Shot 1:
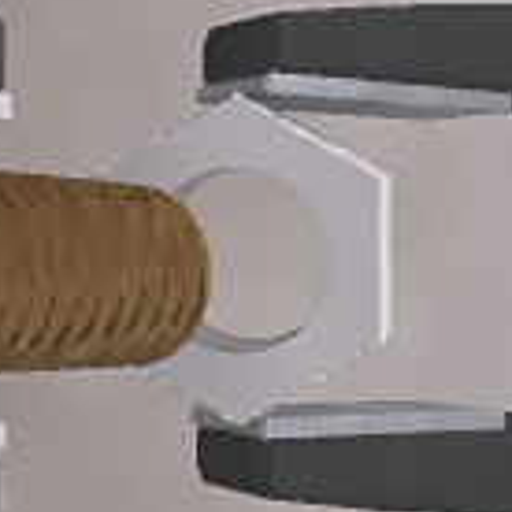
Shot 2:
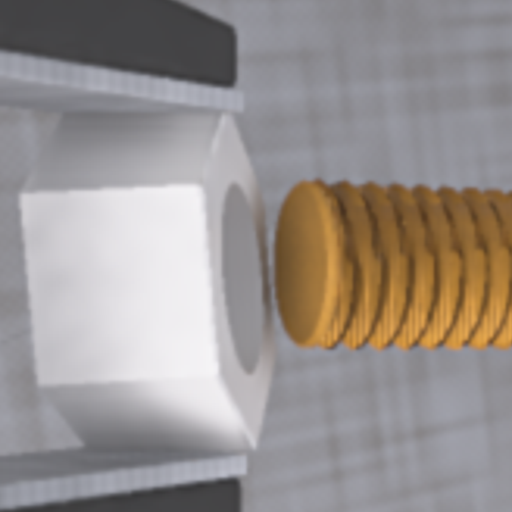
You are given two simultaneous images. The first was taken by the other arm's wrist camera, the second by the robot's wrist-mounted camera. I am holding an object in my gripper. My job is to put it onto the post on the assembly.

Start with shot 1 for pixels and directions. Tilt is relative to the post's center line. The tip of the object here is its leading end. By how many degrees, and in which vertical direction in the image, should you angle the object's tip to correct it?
4° up

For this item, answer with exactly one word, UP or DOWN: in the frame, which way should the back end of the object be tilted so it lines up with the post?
DOWN

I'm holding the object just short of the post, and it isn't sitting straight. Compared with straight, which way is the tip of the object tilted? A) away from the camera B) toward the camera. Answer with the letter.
B

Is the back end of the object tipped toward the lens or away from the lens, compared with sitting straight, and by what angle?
Away from the lens, 29°

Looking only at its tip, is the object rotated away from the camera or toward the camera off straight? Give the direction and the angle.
Toward the camera, 29°

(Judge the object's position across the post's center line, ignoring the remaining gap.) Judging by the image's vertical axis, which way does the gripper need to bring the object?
Down

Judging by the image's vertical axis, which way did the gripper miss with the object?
Up

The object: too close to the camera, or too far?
Too close
